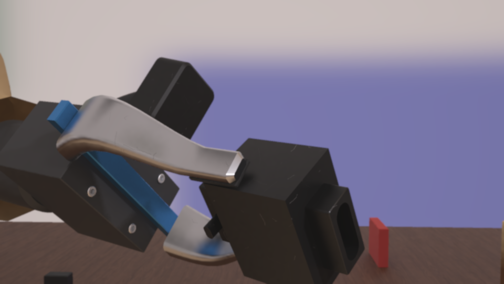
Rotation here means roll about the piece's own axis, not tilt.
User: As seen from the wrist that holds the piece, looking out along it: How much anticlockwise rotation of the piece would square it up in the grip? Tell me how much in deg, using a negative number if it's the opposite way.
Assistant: -17

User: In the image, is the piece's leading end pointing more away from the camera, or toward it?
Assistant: Toward

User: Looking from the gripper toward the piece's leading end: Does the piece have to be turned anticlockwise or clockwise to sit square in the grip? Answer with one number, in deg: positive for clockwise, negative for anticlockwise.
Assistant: 17
